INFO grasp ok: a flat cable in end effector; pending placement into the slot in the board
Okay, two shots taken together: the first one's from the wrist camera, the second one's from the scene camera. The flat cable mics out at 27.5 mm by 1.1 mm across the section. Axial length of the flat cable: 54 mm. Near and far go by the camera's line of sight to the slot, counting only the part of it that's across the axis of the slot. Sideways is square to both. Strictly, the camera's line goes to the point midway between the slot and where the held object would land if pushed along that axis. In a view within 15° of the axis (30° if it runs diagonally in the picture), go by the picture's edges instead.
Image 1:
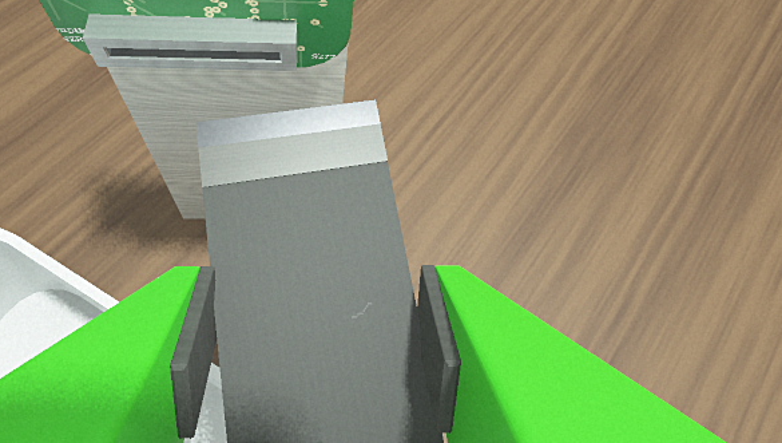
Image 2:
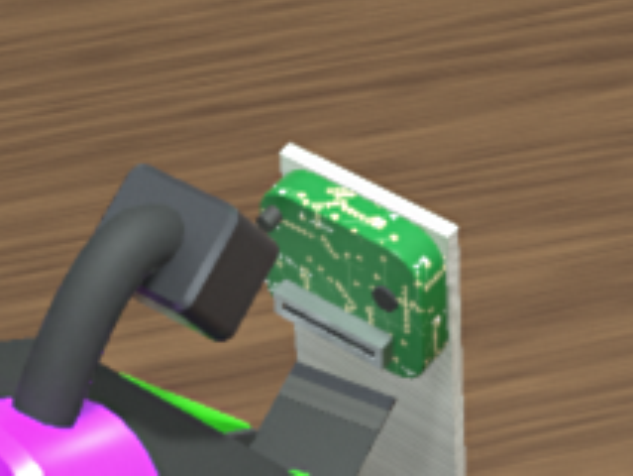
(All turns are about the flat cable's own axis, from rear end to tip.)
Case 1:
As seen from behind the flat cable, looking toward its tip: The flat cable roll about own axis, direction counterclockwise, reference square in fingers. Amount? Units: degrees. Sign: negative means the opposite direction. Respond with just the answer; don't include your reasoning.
-3.1

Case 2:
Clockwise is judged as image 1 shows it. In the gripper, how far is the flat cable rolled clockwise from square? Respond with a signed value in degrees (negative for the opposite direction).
3.1

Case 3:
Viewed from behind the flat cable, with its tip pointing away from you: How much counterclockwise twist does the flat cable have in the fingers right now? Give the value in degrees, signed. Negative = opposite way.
-3.1
